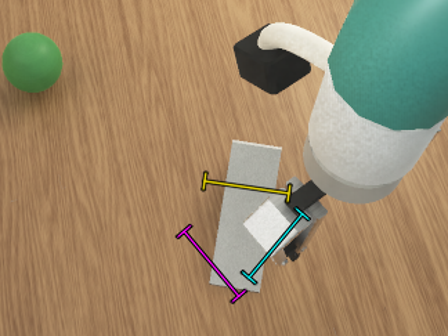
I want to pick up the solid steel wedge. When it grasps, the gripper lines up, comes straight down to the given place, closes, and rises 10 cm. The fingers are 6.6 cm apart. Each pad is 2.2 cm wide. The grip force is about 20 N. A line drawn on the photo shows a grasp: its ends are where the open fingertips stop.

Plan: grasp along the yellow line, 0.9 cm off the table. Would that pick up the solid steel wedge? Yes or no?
Yes
